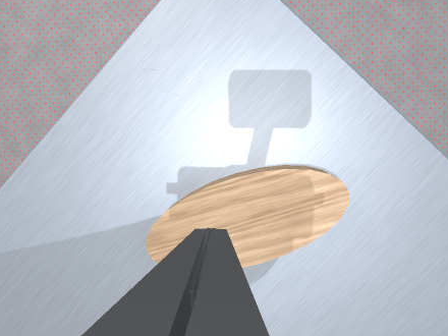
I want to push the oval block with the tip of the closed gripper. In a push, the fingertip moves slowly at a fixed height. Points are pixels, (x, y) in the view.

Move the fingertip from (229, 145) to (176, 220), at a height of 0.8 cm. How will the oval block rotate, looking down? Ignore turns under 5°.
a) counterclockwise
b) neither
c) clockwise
a
